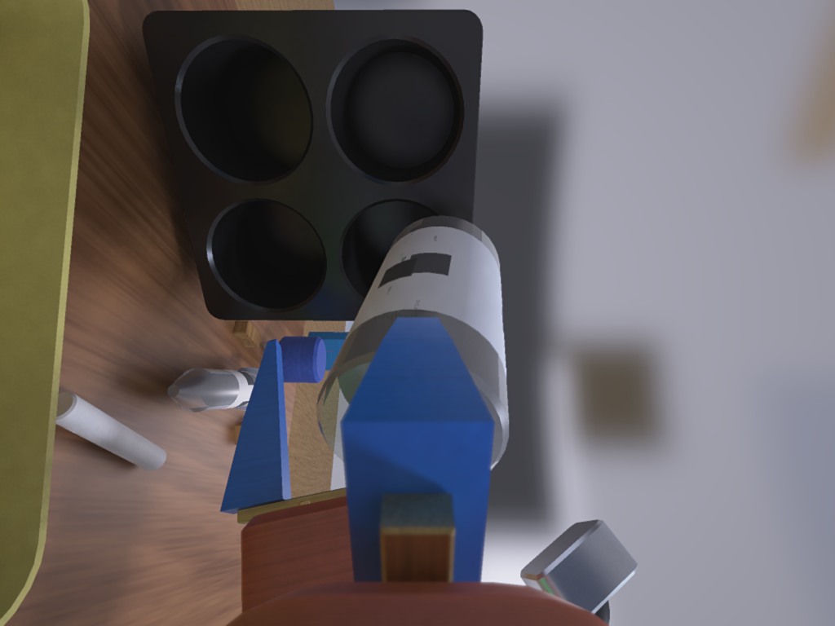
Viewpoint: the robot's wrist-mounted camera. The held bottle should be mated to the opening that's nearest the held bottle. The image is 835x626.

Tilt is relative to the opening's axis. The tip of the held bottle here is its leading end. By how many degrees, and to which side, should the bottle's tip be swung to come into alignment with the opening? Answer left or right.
6 degrees, left
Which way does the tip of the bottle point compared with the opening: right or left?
Right
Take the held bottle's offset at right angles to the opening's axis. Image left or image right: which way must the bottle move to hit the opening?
Image left
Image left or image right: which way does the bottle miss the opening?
Image right
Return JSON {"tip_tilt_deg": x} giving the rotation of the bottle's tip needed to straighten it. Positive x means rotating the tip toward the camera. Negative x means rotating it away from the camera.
{"tip_tilt_deg": -6}
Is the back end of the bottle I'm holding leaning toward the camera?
No.
